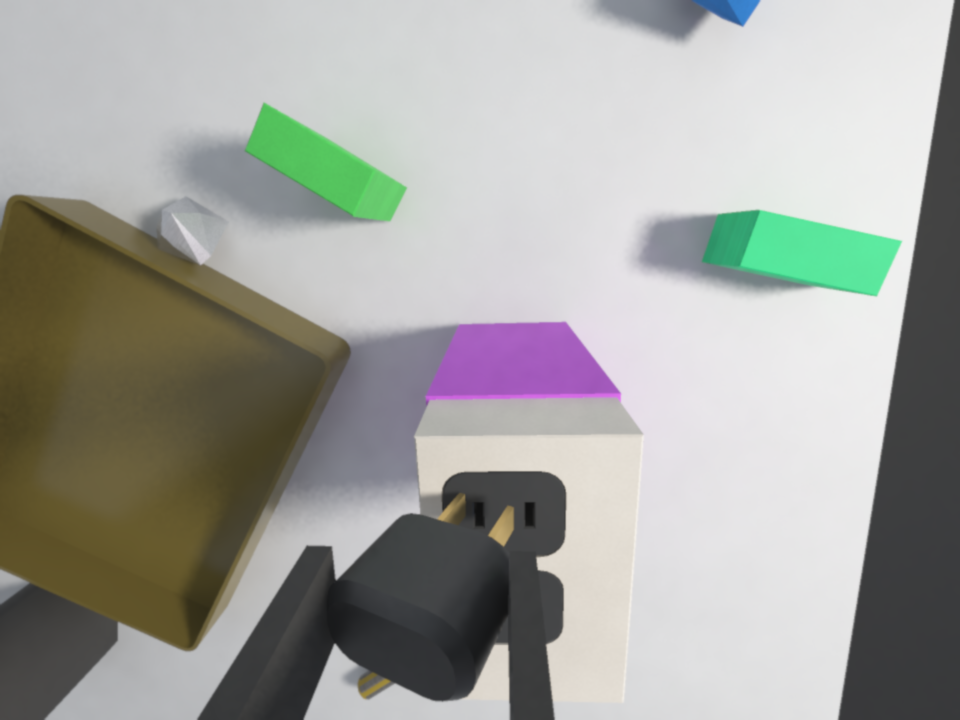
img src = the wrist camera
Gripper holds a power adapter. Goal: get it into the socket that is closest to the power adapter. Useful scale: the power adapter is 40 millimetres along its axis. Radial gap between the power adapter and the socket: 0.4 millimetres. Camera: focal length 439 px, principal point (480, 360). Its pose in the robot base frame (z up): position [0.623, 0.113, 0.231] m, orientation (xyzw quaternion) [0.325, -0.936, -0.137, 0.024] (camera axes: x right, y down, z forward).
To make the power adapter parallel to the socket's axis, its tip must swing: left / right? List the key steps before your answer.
Tip at (486, 510)
30 mm back along its center line: (420, 602)
If it were straight, that would be at (481, 611)
The difference has a component of 62.3 px left
At about 5.51 px/mm, that's 62.3 / 5.51 = 11.3 mm
Its back end leans asin(11.3 / 30) = 22° that way, so its tip points right
Answer: left
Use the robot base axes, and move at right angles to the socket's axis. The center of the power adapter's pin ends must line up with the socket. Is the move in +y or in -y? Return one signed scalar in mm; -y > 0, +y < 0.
0.0
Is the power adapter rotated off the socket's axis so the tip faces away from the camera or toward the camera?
toward
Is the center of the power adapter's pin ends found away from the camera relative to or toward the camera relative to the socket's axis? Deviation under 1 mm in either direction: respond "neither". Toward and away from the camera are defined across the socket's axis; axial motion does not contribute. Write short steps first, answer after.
Tip at (486, 510), socket at (503, 515)
Gap along the axis ≈ 2.8 mm
Pushed straight in, it lands at (486, 503)
Its miss has a component of 11.5 px toward the camera
Scale that way ≈ 3.48 px/mm
Offset = 11.5 / 3.48 = 3.3 mm
Answer: toward
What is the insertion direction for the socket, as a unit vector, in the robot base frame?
[0.00, 0.00, -1.00]
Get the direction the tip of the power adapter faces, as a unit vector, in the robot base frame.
[-0.28, -0.25, -0.93]
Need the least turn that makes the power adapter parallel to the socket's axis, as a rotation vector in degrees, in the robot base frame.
[15, -16, 0]
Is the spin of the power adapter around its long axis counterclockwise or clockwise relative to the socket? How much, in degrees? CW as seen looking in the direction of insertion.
2° clockwise
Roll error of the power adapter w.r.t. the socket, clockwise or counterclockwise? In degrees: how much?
2° clockwise
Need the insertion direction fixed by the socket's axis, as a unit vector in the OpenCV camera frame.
[0.04, -0.27, 0.96]
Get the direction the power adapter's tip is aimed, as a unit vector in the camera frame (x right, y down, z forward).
[0.42, -0.27, 0.87]
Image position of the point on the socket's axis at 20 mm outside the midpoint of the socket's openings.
(504, 574)
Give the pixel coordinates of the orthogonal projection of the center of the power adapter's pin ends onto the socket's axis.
(504, 522)
